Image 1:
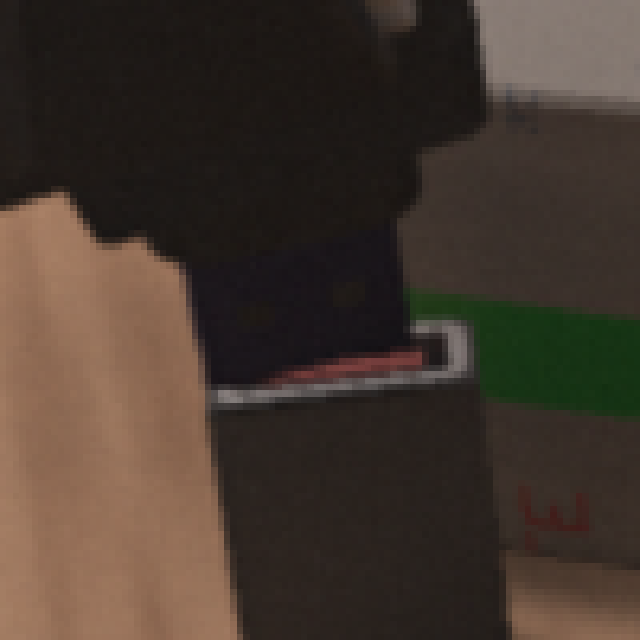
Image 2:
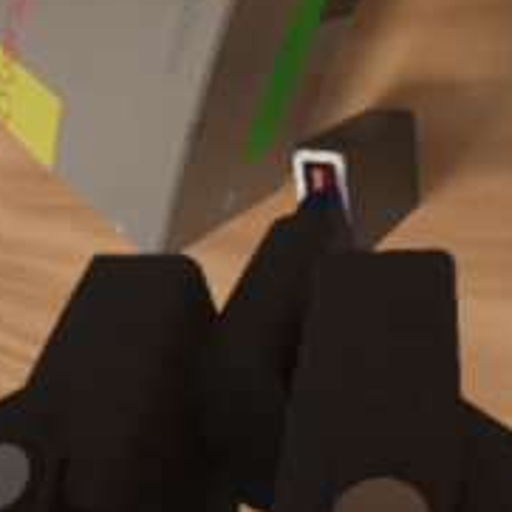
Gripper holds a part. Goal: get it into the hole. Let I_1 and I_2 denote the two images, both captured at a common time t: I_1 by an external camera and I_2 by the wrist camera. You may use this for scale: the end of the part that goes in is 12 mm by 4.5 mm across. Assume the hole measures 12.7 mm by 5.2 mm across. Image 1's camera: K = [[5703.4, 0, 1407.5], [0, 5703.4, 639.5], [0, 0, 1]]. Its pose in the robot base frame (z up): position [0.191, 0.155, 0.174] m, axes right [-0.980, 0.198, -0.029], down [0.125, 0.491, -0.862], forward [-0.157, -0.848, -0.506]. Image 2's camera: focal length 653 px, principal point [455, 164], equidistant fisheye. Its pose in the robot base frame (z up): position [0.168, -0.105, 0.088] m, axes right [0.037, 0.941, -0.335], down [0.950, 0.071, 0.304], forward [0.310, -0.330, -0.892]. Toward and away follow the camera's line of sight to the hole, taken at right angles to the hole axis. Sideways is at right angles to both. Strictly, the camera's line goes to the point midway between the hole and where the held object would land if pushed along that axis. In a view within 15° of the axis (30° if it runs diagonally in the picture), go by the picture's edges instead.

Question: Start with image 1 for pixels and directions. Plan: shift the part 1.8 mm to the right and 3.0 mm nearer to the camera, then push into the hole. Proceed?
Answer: No. That move goes the wrong way. Swing the part's rear end 20 degrees further from the camera, pivoting on its tip. Turn it 8 degrees clockwise, as seen from its rear end. Move the part 1.8 mm to the right and 3.0 mm further from the camera. Then slide it straight in.

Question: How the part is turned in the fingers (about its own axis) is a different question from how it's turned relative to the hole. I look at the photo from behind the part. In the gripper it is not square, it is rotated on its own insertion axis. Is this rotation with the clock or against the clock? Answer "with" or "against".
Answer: against
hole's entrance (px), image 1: [339, 362]
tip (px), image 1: [304, 344]
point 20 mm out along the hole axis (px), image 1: [295, 49]
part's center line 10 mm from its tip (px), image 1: [283, 224]
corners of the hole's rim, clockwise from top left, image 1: [228, 355], [446, 329], [451, 369], [230, 395]
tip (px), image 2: [334, 231]
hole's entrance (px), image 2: [323, 207]
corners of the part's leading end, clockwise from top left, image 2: [304, 190], [339, 183], [363, 270], [329, 276]
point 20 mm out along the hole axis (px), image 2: [229, 275]
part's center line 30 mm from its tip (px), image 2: [280, 378]
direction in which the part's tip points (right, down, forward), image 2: [-0.01, -0.32, 0.95]
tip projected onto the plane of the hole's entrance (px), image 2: [345, 222]
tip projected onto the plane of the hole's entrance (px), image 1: [311, 389]
